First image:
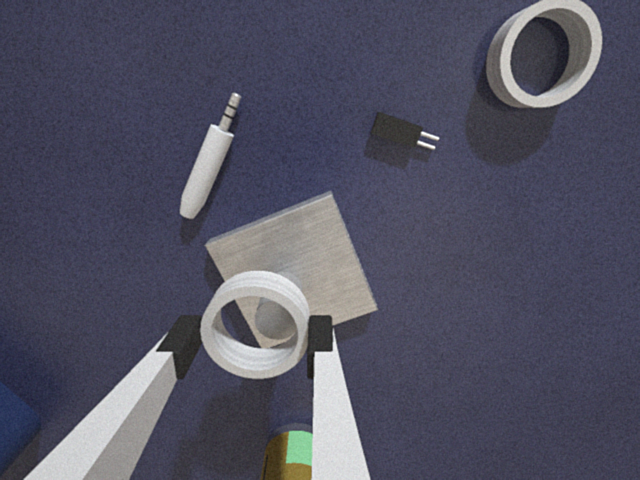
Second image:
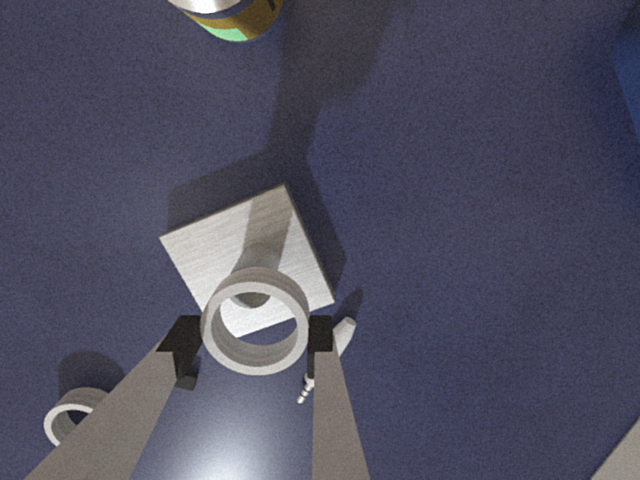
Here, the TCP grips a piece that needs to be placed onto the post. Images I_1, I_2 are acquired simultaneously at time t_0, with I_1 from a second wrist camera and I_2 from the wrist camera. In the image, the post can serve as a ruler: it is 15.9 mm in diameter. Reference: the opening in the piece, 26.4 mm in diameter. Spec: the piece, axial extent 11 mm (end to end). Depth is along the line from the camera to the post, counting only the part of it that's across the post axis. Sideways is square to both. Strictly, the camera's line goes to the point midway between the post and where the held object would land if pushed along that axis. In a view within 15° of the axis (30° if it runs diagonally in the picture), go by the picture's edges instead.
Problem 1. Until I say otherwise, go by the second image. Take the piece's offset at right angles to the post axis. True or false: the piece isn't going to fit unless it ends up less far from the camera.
True
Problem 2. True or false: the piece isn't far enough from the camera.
False
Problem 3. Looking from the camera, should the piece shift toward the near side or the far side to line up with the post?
Near side
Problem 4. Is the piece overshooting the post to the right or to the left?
right
